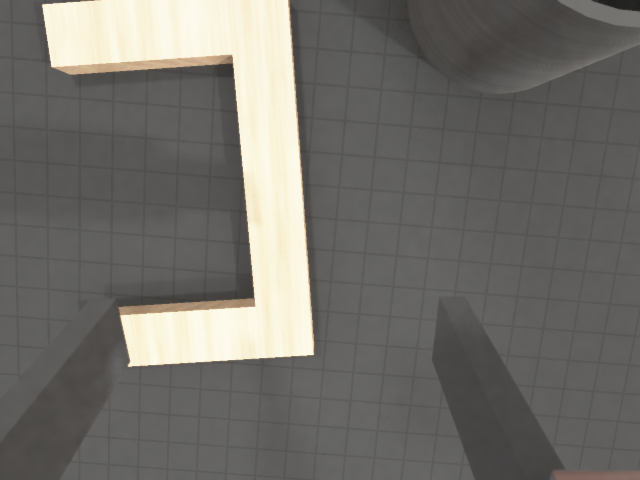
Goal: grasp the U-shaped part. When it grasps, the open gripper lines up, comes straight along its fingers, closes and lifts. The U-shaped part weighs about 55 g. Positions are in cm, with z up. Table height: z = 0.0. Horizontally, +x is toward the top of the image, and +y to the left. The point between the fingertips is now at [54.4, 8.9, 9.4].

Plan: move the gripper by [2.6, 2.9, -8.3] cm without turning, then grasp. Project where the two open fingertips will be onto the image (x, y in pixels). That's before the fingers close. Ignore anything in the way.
[138, 200] and [316, 199]

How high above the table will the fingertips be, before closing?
1.1 cm

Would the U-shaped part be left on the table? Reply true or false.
false
